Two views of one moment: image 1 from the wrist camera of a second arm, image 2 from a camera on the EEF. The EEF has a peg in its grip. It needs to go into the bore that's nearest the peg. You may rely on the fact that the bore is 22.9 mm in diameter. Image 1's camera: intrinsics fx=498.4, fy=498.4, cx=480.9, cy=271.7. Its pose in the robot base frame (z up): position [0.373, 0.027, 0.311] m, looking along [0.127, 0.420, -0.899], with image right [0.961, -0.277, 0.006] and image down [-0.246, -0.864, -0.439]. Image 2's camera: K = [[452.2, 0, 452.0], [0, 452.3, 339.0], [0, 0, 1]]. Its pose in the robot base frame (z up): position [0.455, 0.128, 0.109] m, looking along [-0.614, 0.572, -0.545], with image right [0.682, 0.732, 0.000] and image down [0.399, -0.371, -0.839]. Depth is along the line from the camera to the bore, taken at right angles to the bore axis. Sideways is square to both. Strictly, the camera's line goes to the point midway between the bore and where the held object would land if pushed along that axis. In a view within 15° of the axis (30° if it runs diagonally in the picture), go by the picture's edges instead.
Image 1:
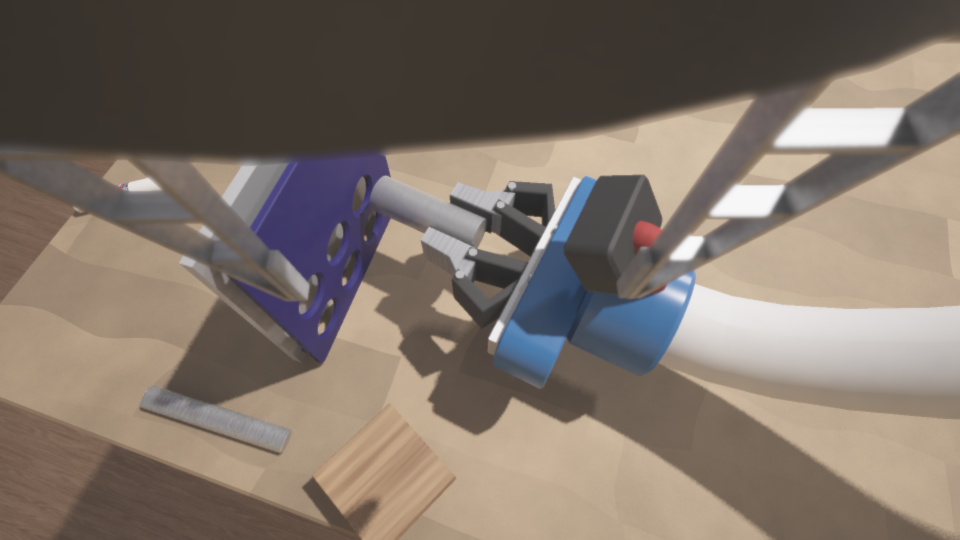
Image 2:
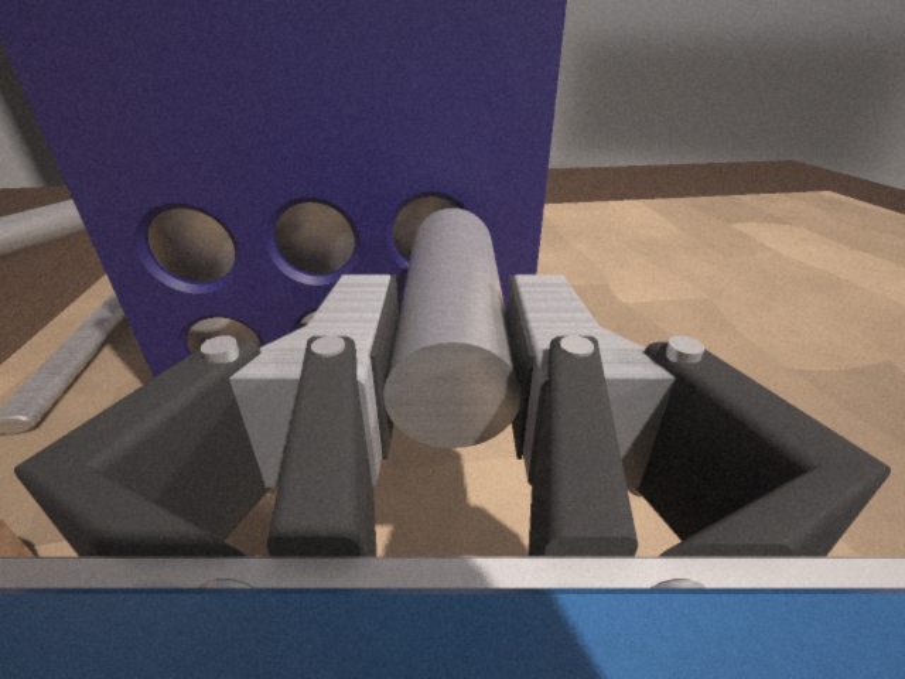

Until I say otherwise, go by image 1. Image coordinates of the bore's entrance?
(362, 196)
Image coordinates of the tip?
(380, 193)
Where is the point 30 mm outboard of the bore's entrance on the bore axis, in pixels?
(409, 208)
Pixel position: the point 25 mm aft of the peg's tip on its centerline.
(416, 209)
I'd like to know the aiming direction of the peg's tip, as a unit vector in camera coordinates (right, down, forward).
[-0.89, -0.41, 0.19]
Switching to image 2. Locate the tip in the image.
(452, 247)
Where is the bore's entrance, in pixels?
(430, 236)
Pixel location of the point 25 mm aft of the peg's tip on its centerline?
(452, 285)
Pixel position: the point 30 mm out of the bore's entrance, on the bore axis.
(445, 278)
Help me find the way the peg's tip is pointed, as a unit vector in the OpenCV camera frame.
[0.00, -0.54, 0.84]
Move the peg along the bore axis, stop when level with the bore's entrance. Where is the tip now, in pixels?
(447, 236)
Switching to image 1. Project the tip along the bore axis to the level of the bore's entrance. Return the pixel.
(366, 189)
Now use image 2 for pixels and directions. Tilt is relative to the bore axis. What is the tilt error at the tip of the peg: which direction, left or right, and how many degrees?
Right, 9°
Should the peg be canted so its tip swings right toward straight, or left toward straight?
Left
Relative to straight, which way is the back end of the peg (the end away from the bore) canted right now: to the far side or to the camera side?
Camera side
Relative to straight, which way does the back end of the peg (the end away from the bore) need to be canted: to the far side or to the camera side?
Far side
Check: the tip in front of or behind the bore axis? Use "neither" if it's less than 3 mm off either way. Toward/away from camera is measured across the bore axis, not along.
neither
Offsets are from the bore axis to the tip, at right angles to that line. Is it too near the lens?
No
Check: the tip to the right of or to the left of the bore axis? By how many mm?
4.8 mm right
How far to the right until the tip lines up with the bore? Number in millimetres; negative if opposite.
-4.8
